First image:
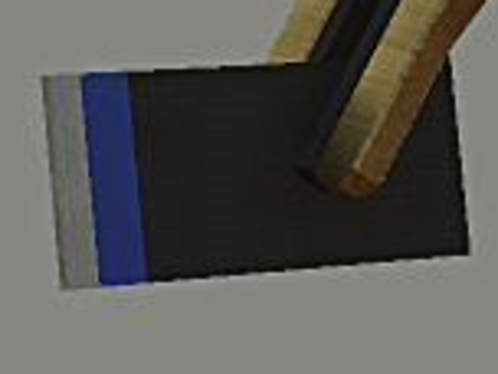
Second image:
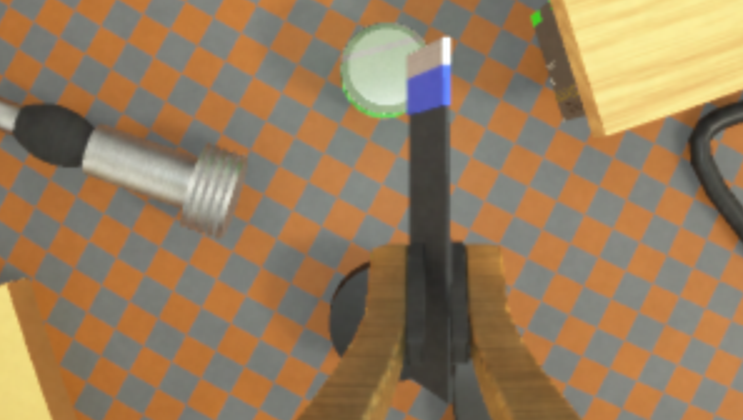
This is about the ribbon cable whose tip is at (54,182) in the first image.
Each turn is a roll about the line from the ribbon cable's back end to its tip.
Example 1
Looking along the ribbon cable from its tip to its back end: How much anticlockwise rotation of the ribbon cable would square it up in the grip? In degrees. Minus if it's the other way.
-16

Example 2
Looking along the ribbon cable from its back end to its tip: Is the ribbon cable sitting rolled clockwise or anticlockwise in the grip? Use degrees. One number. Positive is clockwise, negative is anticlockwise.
16

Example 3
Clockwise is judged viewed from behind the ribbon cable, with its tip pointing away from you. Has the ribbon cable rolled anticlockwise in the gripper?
no

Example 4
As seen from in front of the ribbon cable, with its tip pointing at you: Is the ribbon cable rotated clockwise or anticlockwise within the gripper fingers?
anticlockwise
